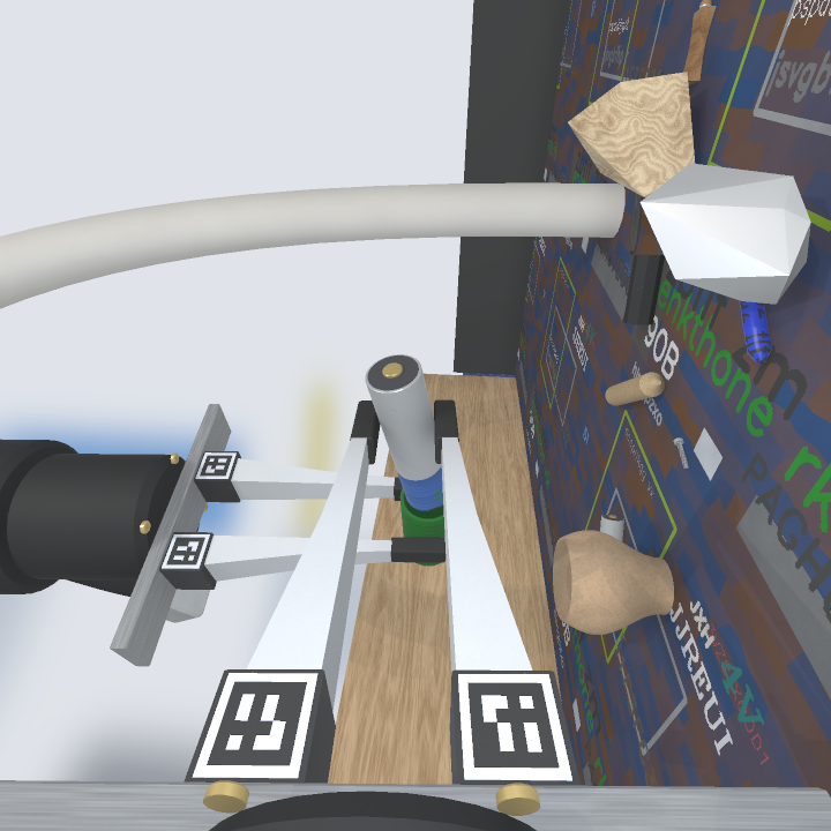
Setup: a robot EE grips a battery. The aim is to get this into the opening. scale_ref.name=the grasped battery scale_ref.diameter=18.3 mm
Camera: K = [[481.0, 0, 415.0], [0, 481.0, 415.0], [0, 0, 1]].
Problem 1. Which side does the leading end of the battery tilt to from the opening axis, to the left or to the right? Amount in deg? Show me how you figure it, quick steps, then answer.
Leading end at (428, 492)
50 mm back along its center line: (402, 405)
If it were straight, that would be at (427, 408)
The difference has a component of 25.1 px to the left
At about 3.0 px/mm, that's 25.1 / 3.0 = 8.4 mm
Its back end leans asin(8.4 / 50) = 10° that way, so its leading end points to the right
Answer: 10° right
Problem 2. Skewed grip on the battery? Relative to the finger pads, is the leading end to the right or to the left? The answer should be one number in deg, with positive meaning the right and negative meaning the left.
10
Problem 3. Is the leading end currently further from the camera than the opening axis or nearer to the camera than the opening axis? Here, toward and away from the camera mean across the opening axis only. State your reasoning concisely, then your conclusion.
Leading end at (428, 492), opening at (428, 496)
Gap along the axis ≈ 8.0 mm
Pushed straight in, it lands at (428, 502)
Its miss has a component of 5.9 px nearer to the camera
Scale that way ≈ 2.04 px/mm
Offset = 5.9 / 2.04 = 2.9 mm
Answer: nearer
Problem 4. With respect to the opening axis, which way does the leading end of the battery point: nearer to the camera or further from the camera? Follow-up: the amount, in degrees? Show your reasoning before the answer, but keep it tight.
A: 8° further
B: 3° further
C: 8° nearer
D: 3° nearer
Leading end at (428, 492)
50 mm back along its center line: (402, 405)
If it were straight, that would be at (427, 408)
The difference has a component of 4.8 px further from the camera
At about 2.19 px/mm, that's 4.8 / 2.19 = 2.2 mm
Its back end leans asin(2.2 / 50) = 3° that way, so its leading end points nearer to the camera
Answer: D
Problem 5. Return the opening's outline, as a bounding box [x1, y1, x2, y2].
[403, 476, 452, 518]
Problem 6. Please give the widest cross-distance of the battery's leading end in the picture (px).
45
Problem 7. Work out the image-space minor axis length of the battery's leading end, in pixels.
36
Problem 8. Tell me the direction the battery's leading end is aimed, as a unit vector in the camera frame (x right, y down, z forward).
[0.19, 0.69, 0.70]
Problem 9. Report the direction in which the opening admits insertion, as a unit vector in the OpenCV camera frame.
[0.02, 0.67, 0.74]
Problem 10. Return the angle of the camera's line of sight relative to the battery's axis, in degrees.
37
